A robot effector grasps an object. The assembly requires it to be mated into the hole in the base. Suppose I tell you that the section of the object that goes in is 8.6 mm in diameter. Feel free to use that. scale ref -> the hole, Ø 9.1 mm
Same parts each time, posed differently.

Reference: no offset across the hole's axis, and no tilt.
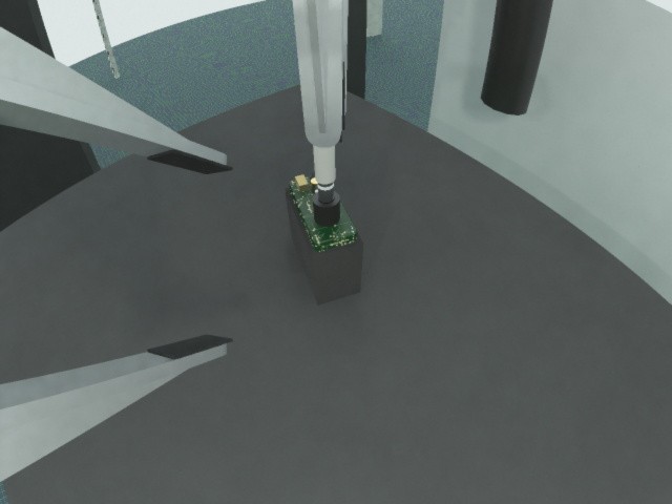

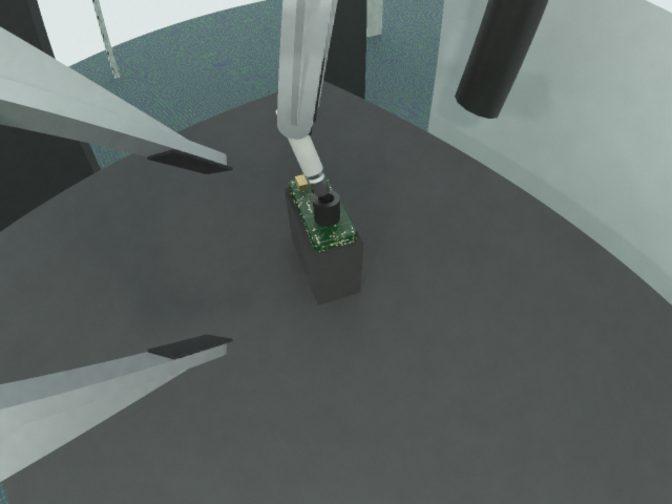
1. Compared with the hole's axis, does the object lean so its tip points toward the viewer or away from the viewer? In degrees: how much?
Toward, 9°

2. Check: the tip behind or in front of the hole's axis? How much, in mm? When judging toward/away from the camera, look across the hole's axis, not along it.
Behind, 0.3 mm

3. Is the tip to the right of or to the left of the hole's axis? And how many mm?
Left, 1.7 mm
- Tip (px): (322, 192)
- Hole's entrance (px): (326, 198)
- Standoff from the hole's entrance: 4.2 mm
